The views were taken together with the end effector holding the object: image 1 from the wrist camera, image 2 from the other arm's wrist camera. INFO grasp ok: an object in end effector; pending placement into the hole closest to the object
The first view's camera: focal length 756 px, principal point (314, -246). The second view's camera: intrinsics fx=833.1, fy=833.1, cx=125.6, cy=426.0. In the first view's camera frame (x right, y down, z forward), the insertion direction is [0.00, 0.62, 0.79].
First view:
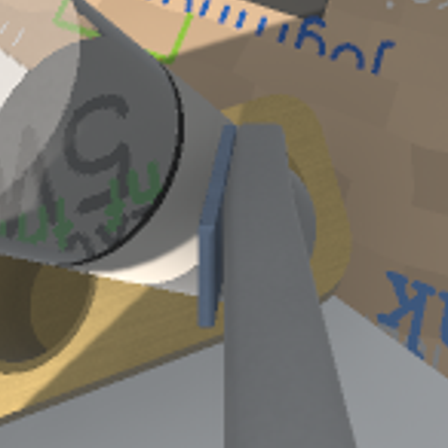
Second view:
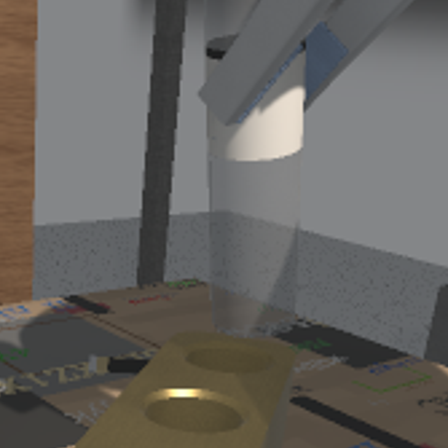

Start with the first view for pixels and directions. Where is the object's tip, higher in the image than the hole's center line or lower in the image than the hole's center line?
Lower
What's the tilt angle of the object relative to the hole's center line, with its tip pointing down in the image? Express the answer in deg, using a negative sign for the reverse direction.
1
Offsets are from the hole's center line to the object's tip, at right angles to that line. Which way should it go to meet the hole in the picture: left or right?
Left
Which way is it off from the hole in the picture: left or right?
Right
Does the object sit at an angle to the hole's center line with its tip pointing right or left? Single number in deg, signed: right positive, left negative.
12
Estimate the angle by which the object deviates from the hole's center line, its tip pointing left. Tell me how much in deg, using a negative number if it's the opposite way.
-12
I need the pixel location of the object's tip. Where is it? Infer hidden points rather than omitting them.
(256, 229)
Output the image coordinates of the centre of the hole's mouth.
(241, 208)
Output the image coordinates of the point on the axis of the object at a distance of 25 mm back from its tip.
(222, 212)
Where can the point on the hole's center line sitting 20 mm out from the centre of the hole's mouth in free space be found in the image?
(234, 196)
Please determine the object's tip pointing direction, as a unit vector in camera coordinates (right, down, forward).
[0.22, 0.62, 0.76]
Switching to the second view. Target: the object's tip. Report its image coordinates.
(253, 320)
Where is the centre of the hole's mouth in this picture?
(227, 356)
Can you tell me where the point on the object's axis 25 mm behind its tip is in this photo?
(253, 252)
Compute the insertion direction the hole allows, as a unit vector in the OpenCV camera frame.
[-0.06, 0.91, 0.41]
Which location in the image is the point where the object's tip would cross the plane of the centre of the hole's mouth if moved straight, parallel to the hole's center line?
(248, 357)
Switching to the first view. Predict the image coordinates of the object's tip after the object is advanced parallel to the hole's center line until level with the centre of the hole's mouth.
(259, 236)
